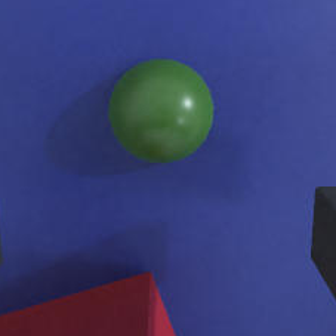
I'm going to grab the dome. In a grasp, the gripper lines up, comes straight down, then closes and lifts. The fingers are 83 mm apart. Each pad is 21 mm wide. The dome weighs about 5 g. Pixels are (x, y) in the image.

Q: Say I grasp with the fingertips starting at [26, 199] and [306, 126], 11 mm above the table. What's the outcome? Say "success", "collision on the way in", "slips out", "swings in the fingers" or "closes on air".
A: slips out
